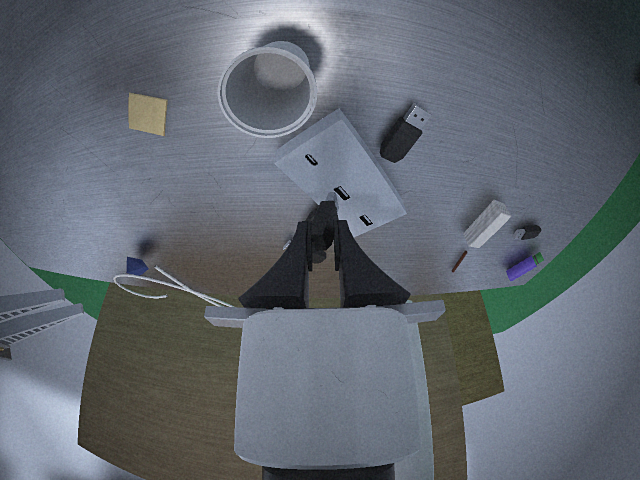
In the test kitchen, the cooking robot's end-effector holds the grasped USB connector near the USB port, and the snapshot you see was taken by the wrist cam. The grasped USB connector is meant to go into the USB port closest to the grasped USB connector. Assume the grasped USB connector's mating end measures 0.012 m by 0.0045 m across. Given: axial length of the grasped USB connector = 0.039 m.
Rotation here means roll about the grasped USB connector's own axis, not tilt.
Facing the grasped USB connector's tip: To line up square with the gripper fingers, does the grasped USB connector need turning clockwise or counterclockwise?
Counterclockwise
